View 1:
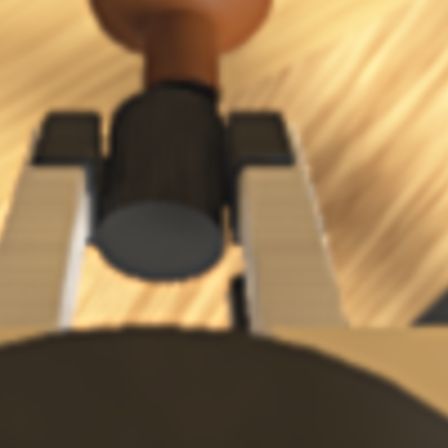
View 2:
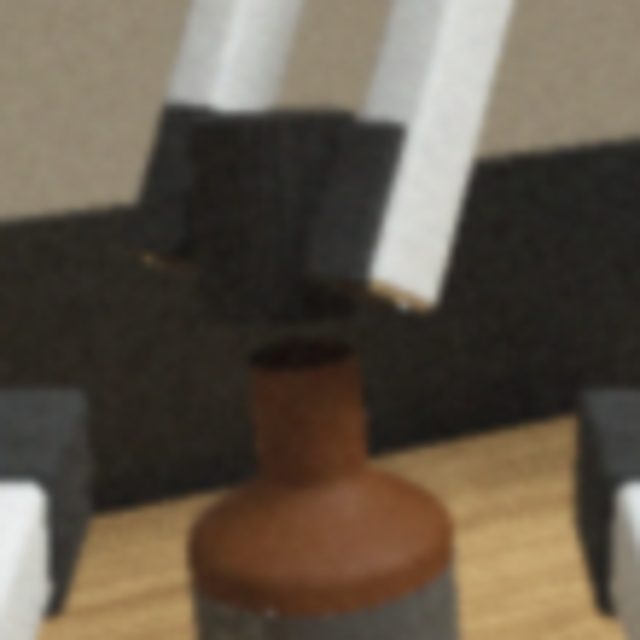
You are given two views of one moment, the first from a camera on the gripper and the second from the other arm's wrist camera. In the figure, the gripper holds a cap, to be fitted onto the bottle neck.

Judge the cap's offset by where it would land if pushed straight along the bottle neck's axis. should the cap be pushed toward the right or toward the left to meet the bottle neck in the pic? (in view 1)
toward the right
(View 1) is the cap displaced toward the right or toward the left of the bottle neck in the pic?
toward the left
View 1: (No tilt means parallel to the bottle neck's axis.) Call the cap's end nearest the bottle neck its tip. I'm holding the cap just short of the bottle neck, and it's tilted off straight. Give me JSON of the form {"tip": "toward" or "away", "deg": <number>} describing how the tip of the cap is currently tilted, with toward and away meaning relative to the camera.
{"tip": "away", "deg": 7}
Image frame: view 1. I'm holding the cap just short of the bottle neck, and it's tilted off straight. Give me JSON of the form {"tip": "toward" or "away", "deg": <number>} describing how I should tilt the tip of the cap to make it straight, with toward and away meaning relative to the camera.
{"tip": "toward", "deg": 7}
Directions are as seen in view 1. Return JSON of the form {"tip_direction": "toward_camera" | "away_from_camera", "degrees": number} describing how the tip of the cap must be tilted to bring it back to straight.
{"tip_direction": "toward_camera", "degrees": 7}
